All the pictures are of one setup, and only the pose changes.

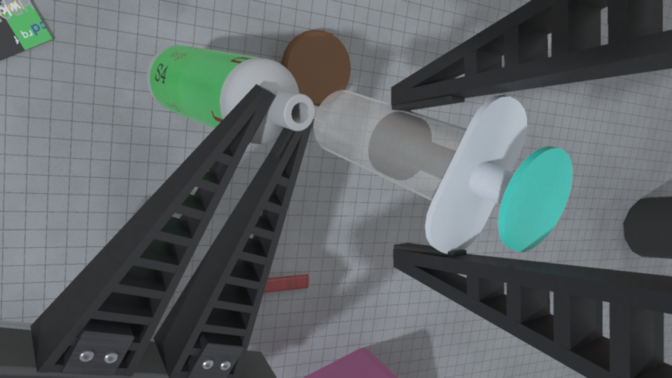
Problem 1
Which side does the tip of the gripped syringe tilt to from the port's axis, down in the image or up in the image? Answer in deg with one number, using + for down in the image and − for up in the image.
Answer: -4.0
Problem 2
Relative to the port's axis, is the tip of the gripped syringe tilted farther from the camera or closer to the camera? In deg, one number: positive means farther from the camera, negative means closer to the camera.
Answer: -0.6
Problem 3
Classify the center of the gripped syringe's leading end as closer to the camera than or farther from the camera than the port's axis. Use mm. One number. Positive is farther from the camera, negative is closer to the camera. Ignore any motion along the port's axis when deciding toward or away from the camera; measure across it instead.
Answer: 0
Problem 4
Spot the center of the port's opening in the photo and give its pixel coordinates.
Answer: (300, 113)
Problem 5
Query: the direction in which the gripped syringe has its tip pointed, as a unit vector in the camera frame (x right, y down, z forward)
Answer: [-0.60, -0.33, 0.73]

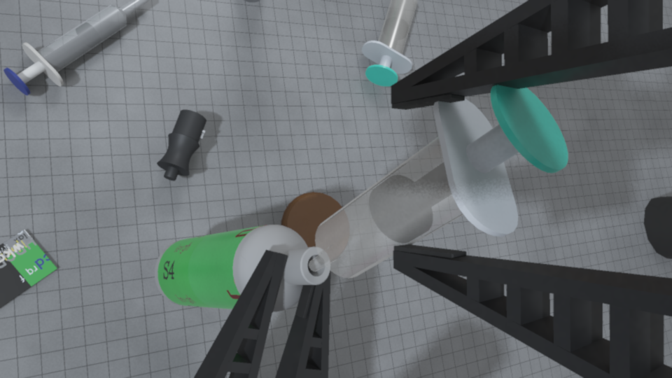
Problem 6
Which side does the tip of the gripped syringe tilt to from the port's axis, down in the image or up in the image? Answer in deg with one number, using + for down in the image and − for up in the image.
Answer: 19.5
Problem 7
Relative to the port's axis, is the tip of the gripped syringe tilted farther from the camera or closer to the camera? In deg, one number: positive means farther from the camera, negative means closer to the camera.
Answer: -1.0
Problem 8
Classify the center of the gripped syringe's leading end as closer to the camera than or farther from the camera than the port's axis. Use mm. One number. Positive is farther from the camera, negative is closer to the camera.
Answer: -3
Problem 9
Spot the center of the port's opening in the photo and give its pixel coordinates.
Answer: (316, 265)
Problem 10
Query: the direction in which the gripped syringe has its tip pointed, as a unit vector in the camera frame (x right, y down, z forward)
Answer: [-0.59, 0.46, 0.67]
